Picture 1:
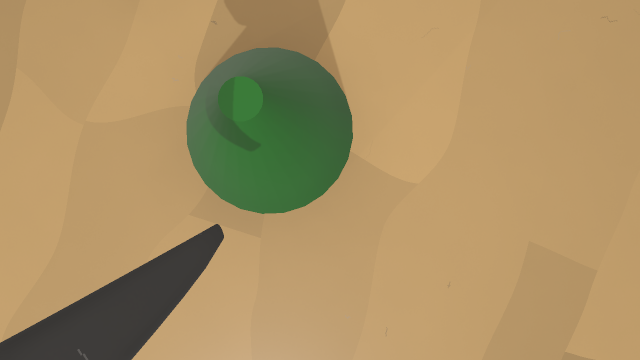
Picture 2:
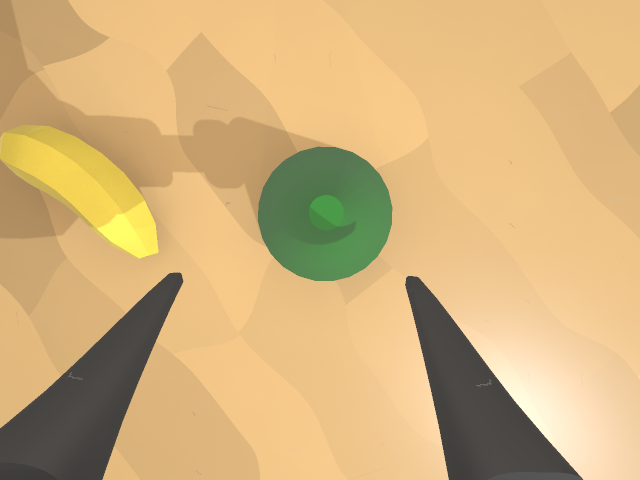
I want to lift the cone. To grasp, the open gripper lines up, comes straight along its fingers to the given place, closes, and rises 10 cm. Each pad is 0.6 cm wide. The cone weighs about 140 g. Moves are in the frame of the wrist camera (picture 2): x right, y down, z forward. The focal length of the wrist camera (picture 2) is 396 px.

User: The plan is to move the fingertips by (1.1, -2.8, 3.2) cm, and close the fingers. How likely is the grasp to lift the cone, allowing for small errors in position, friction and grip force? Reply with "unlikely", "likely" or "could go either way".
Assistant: likely

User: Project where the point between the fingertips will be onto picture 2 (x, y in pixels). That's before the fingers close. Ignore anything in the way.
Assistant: (324, 207)

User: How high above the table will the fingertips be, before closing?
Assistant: 6.0 cm
